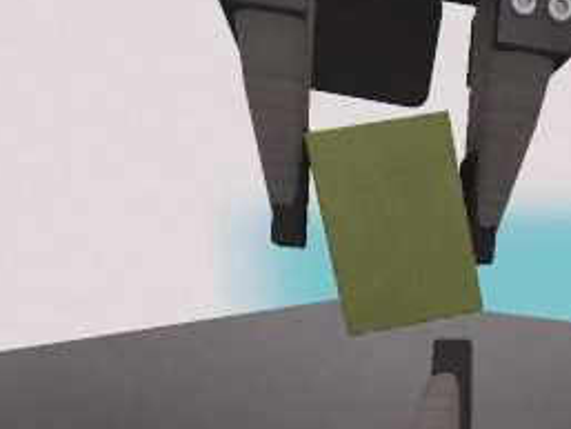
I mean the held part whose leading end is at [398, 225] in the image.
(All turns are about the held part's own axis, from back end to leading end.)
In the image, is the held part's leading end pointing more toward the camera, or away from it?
Toward
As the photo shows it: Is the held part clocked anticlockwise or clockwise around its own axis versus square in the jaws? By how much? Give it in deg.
16° anticlockwise
